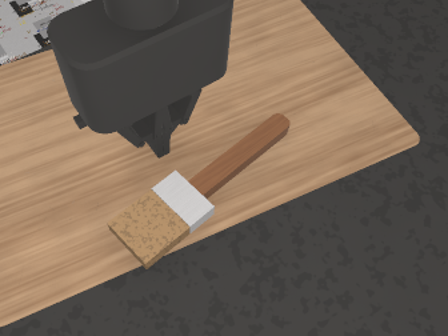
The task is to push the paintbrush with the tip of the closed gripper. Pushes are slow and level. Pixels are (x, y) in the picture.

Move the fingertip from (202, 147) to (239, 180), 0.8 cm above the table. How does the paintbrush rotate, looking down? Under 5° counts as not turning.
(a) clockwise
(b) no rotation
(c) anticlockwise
a
